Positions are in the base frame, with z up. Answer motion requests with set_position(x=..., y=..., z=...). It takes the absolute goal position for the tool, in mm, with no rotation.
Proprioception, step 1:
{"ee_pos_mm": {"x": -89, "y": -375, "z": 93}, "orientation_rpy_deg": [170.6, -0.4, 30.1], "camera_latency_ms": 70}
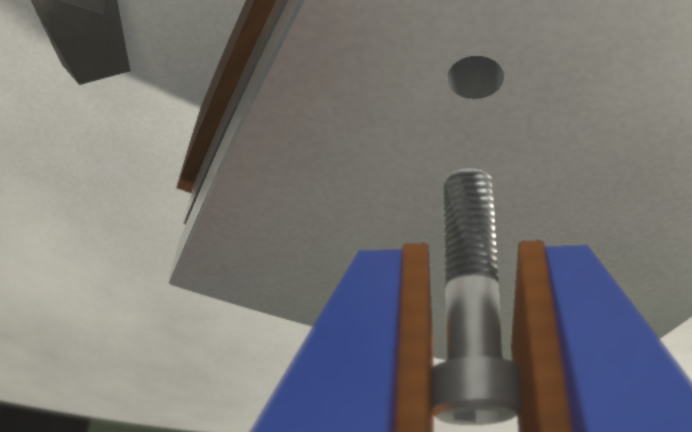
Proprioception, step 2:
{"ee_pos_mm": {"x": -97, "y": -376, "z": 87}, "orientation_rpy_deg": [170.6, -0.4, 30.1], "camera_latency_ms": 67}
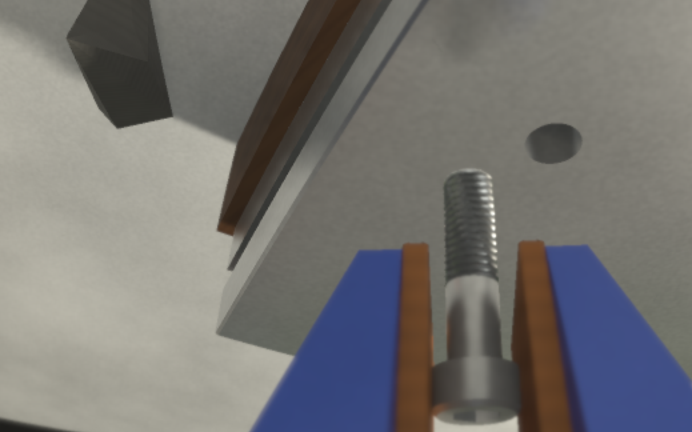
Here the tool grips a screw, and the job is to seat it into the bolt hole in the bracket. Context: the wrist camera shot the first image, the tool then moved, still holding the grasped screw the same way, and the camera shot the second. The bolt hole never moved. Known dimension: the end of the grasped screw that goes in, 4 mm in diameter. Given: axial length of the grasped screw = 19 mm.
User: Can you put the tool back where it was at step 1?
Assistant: set_position(x=-89, y=-375, z=93)
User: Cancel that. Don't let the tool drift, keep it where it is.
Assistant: set_position(x=-97, y=-376, z=87)
